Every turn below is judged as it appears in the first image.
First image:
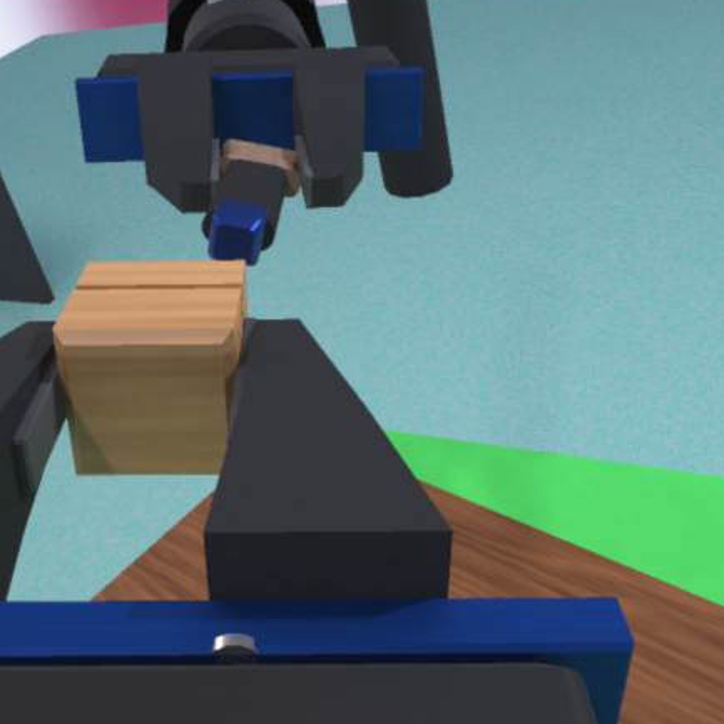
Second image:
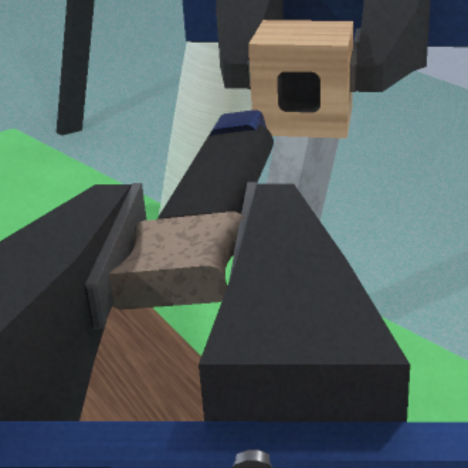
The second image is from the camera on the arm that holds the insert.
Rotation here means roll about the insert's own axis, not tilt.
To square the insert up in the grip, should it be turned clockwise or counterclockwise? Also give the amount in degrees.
Counterclockwise, 11°
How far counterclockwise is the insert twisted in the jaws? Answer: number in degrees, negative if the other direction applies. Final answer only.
-11
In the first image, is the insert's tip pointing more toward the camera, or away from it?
Toward
